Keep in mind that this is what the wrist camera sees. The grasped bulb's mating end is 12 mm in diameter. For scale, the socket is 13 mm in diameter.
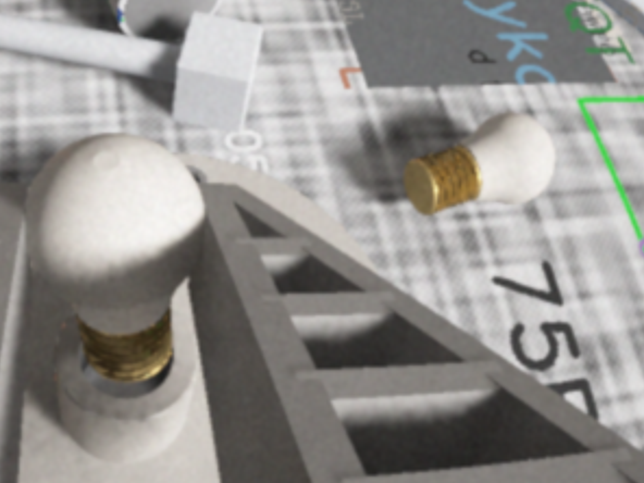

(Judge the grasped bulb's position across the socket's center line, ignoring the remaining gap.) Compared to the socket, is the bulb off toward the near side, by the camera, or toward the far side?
Toward the near side, 1.0 mm.
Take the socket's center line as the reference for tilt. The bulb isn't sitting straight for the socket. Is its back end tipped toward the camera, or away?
Away
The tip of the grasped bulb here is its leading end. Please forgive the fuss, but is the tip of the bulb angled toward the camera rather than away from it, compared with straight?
Yes
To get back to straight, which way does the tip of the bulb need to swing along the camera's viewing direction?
Away from the camera
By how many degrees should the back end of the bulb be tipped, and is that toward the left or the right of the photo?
5.4°, toward the right.
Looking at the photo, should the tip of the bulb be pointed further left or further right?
It should be pointed further left.
